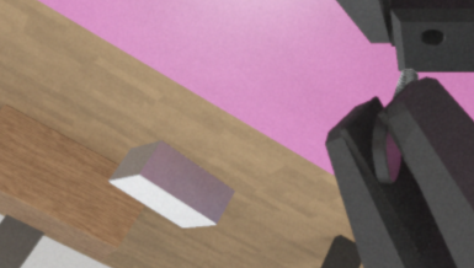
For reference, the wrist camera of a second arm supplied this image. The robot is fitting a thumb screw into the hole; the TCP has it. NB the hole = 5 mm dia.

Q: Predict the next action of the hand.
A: Swing the thumb screw's back end 9° to the right and 12° away from the viewer, pivoting on its tip. Shift the thumb screw 4.3 mm to the right and 2.6 mm toward the viewer. Then slide it straight in.
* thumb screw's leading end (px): (409, 75)
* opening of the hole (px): (432, 37)
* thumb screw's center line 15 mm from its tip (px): (394, 126)
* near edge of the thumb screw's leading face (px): (410, 68)
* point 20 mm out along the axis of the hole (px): (429, 117)
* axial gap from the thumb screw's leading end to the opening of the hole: 8.1 mm
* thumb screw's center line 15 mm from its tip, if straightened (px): (406, 138)
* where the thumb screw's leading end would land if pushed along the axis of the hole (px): (411, 44)
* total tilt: 15°
